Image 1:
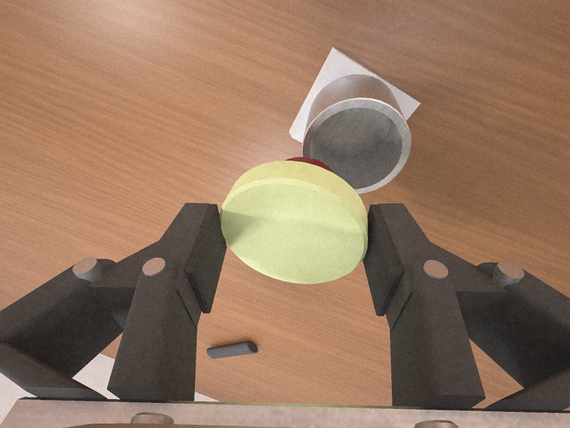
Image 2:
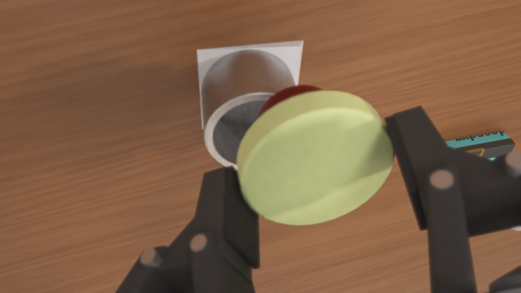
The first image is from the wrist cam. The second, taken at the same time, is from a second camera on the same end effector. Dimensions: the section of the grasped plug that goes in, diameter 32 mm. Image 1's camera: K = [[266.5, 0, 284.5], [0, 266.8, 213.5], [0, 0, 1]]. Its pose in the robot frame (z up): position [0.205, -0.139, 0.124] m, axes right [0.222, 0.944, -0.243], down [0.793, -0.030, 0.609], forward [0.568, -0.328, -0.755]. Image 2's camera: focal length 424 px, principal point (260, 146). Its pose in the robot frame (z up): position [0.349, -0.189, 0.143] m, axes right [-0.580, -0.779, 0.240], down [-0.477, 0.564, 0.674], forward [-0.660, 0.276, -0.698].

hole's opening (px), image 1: (354, 152)
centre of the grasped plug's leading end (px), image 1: (303, 188)
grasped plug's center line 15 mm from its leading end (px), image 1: (296, 215)
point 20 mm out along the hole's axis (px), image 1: (356, 184)
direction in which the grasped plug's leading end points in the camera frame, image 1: [0.21, -0.67, 0.71]
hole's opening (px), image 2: (257, 136)
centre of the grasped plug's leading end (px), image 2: (296, 119)
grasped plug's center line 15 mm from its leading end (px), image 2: (308, 148)
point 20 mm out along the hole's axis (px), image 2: (264, 175)
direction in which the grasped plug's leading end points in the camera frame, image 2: [-0.19, -0.64, 0.74]
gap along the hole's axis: 11 mm
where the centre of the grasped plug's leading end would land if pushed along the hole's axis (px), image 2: (290, 99)
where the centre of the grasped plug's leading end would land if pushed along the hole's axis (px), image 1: (306, 172)
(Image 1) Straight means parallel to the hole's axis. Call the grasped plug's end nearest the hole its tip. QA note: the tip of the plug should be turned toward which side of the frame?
Left
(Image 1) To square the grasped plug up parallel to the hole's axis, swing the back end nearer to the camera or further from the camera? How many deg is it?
nearer, 1°
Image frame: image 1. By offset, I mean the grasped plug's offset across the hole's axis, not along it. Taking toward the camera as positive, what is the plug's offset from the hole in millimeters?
-9 mm
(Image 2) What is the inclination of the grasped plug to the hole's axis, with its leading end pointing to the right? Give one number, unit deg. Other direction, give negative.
-3
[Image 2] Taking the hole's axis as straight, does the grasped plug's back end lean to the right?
yes
